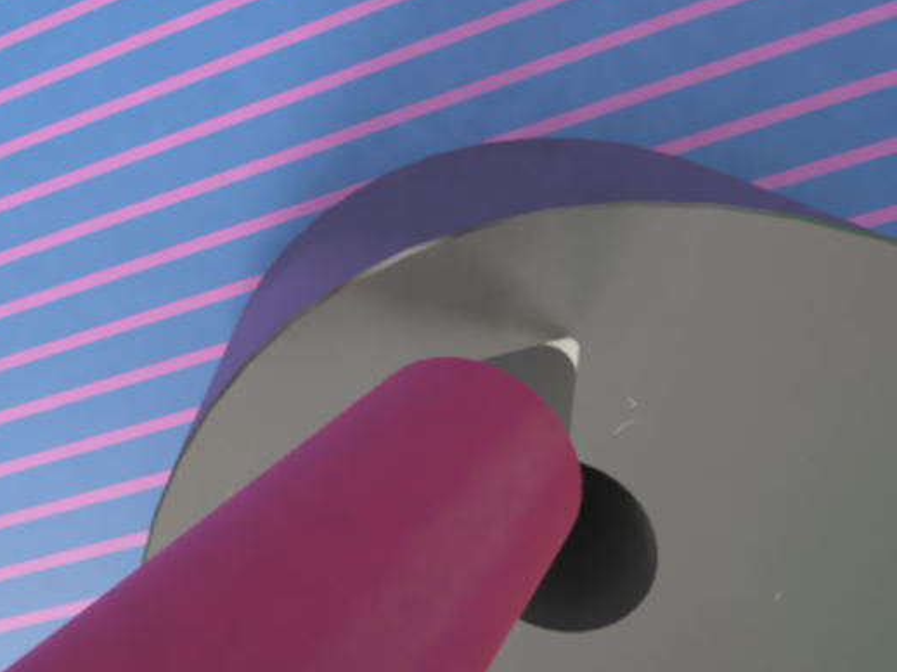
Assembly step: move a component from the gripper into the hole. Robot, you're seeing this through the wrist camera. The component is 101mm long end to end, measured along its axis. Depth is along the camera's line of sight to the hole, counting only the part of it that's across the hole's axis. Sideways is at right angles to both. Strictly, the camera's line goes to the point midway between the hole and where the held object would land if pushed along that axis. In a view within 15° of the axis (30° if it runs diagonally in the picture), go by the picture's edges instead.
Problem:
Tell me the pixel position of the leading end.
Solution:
[569, 346]

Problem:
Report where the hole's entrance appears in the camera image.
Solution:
[557, 544]

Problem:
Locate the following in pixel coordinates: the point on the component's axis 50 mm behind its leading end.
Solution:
[370, 565]

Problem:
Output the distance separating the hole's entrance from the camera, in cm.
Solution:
12.3 cm

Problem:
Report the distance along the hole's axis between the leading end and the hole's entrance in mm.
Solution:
2 mm

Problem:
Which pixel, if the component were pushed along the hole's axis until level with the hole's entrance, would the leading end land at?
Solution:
[565, 340]

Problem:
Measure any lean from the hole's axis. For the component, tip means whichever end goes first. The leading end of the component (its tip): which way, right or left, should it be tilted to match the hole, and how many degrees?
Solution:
Left, 20°

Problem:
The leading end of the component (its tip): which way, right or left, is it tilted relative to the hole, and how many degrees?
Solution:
Right, 20°

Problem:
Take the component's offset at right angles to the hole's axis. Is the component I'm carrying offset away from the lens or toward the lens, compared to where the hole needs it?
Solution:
It's offset toward the lens.

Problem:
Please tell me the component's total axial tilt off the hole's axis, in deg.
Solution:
21°
